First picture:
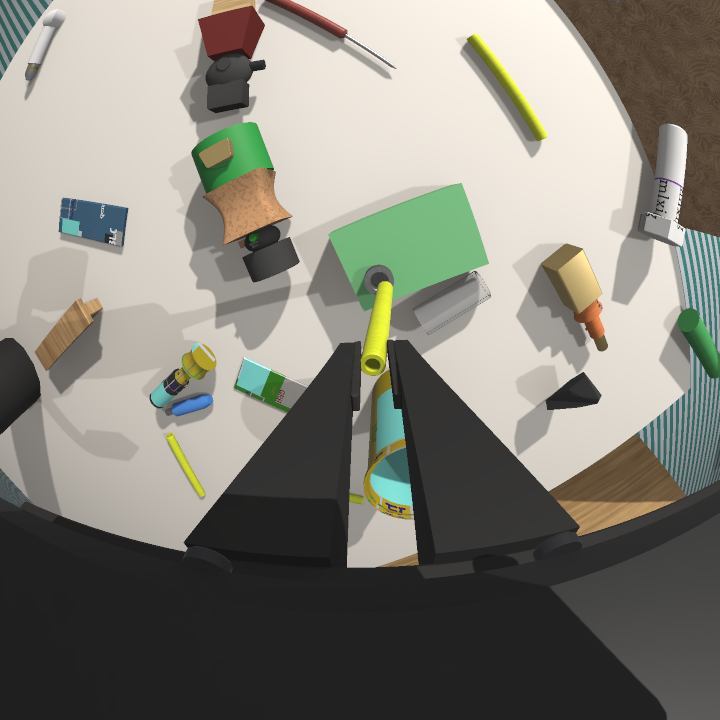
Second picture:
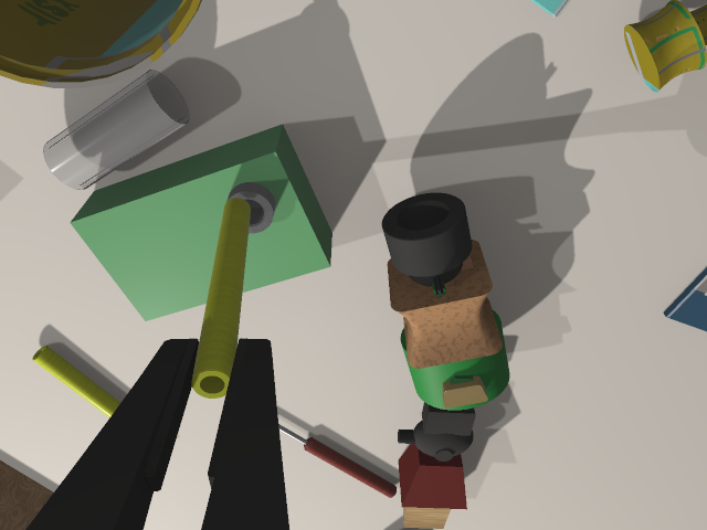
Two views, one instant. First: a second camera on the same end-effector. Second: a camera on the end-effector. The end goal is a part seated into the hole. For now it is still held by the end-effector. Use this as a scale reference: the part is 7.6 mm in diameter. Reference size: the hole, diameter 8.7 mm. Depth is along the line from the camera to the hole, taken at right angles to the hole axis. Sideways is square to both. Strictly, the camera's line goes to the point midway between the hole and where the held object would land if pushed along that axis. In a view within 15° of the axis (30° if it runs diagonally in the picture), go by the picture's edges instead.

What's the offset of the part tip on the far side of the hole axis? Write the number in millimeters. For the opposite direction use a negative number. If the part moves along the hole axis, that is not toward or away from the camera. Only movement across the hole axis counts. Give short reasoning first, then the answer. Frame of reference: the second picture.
The second picture: leading end at (237, 209), hole at (249, 212)
The first picture: leading end at (385, 288), hole at (379, 281)
Let g be the gap along the axis, d the offset away from the second picture's camera, and s the offset to the right in the second picture
s ≈ -3.5 mm
In the second picture it looks 0.0 mm out along the axis: 0.53 g + 0.85 d + 0.02 s = 0.0
In the first picture it looks 3.9 mm out along the axis: 0.23 g - 0.87 d - 0.44 s = 3.9
Solving: g = 3.1 mm, d = -1.9 mm
Final answer: -1.9
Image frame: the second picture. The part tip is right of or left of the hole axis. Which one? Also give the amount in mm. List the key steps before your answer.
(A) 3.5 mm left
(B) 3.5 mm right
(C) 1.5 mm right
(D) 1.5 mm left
Leading end at (237, 209), hole at (249, 212)
Gap along the axis ≈ 3.2 mm
Pushed straight in, it lands at (239, 204)
Its miss has a component of 12.0 px left
Scale that way ≈ 3.46 px/mm
Offset = 12.0 / 3.46 = 3.5 mm
Final answer: A
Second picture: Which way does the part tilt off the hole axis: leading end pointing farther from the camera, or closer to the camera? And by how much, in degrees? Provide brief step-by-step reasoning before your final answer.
Leading end at (237, 209)
50 mm back along its center line: (222, 315)
If it were straight, that would be at (200, 325)
The difference has a component of 14.4 px closer to the camera
At about 3.39 px/mm, that's 14.4 / 3.39 = 4.2 mm
Its rear end leans asin(4.2 / 50) = 5° that way, so its leading end points farther from the camera
Final answer: farther, 5°
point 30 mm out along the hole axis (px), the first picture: (381, 298)
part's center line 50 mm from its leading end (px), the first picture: (377, 333)
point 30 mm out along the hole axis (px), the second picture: (231, 273)
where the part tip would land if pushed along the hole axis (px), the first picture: (384, 287)
